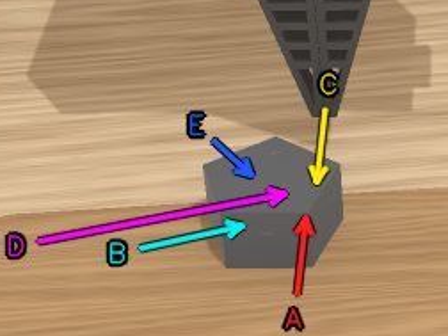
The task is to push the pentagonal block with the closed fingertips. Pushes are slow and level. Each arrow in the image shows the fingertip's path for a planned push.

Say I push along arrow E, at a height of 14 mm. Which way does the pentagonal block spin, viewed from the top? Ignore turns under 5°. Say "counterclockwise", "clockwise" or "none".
none
